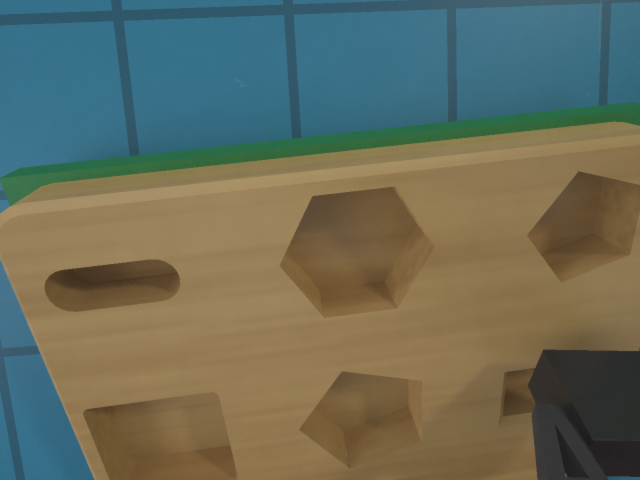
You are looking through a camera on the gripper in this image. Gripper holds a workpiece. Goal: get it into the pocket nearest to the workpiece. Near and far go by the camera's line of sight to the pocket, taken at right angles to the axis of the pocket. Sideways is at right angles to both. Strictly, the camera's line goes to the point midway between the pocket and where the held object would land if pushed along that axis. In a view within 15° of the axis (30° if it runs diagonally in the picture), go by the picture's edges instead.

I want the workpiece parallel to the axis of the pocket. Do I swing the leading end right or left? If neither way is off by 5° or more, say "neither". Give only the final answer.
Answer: left
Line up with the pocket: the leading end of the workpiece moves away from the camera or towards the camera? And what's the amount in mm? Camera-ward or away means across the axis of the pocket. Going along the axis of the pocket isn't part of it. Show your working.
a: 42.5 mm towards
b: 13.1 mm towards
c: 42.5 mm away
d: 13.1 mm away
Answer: Leading end at (587,368), pocket at (559,392)
Gap along the axis ≈ 9.0 mm
Pushed straight in, it lands at (567,347)
Its miss has a component of 33.2 px towards the camera
Scale that way ≈ 2.53 px/mm
Offset = 33.2 / 2.53 = 13.1 mm
So: d
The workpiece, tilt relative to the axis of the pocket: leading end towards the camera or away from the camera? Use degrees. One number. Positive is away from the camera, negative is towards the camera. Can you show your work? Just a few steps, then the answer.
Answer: If it were straight, the workpiece would be seen about 52° from end-on
It's seen about 56° from end-on
Its tail end leans 56 - 52 = 4° away from the camera, so its leading end points towards the camera
So: -4
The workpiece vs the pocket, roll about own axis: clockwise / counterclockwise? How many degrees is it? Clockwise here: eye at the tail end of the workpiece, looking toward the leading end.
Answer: 6° clockwise
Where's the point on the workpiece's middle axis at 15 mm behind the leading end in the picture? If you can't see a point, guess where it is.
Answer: (620,419)
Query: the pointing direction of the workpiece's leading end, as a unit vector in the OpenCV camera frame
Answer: [0.00, -0.56, 0.83]
